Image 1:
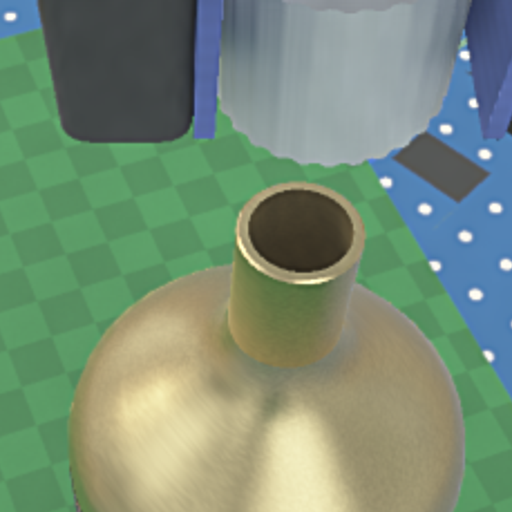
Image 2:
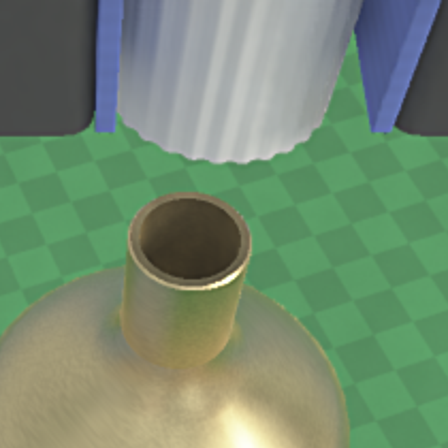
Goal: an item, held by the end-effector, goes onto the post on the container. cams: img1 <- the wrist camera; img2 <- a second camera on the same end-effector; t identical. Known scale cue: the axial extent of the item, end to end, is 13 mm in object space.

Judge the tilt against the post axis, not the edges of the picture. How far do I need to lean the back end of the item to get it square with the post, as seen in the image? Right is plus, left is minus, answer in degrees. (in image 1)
2.2°

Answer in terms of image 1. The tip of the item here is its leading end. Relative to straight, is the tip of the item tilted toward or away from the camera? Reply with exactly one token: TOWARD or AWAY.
AWAY
